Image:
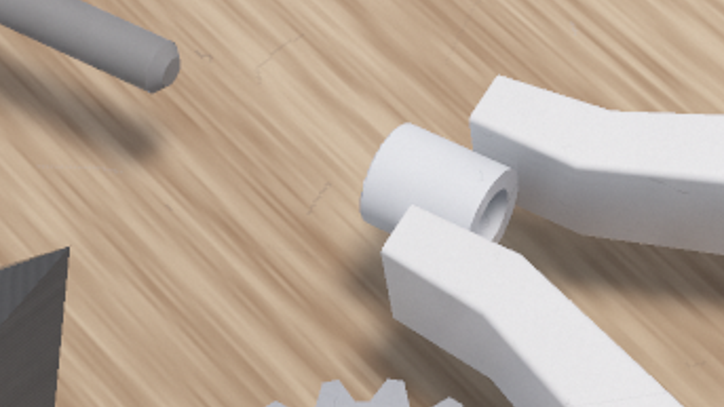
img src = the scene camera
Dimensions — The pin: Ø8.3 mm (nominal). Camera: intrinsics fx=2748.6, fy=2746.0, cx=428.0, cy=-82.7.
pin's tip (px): (171, 72)
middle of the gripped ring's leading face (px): (387, 172)
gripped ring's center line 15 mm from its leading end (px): (478, 213)
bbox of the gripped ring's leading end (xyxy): [358, 122, 415, 222]
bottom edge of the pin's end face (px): (165, 86)
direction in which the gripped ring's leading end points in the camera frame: [-0.86, -0.35, 0.37]
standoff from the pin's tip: 37 mm
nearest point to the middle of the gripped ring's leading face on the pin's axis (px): (388, 170)
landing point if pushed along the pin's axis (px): (170, 74)
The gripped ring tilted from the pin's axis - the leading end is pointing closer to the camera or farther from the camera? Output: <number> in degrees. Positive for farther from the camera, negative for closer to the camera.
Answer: 0
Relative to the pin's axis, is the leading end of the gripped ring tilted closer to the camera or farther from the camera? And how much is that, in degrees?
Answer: 0°
